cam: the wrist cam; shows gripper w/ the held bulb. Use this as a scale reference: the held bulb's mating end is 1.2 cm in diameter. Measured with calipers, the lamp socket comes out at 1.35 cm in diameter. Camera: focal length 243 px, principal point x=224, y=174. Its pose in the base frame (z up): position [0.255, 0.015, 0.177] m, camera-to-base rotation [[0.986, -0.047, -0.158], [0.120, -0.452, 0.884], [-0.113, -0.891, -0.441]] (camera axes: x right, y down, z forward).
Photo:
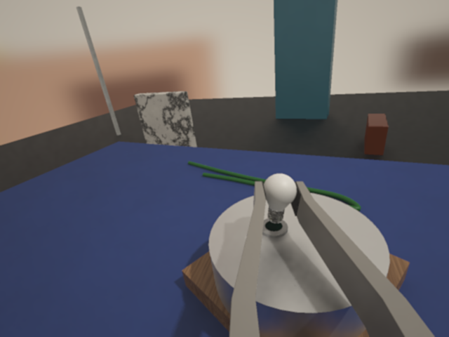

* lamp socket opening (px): x=273, y=225
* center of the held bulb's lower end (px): x=275, y=217
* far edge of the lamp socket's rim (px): x=273, y=220
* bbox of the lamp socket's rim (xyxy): [264, 220, 282, 231]
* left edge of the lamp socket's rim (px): x=264, y=225
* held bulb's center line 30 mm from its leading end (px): x=280, y=185
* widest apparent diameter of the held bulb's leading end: 16 px
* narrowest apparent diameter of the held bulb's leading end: 10 px
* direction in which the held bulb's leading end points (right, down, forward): [0.00, 0.84, 0.55]
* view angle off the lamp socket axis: 51°
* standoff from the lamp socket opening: 8.3 mm
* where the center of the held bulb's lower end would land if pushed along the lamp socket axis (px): x=275, y=226
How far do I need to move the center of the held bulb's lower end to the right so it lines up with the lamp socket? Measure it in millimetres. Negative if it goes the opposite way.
-1.3
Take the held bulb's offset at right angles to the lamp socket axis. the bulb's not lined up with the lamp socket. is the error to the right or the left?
to the right
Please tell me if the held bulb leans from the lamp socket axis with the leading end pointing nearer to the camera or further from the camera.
further
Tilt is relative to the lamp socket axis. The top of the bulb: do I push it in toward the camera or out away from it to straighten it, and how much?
Out away from the camera, 6 degrees
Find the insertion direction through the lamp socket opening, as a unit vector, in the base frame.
[0.00, 0.00, -1.00]
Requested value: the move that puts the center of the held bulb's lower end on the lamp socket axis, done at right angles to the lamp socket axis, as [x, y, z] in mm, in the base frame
[-1.2, 1.1, 0.0]
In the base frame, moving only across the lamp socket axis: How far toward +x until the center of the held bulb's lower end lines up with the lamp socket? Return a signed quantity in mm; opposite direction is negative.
-1.2
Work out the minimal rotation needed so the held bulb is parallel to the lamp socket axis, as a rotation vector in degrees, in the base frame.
[-6, -7, 0]
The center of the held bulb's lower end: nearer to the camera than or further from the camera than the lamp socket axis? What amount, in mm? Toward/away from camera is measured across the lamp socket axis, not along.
nearer, 1.1 mm
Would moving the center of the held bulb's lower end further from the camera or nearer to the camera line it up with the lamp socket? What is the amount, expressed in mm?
further, 1.1 mm
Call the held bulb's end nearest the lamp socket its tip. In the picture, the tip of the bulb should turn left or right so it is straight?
right
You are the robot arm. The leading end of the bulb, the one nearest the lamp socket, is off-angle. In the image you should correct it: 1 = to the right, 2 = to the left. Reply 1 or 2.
1
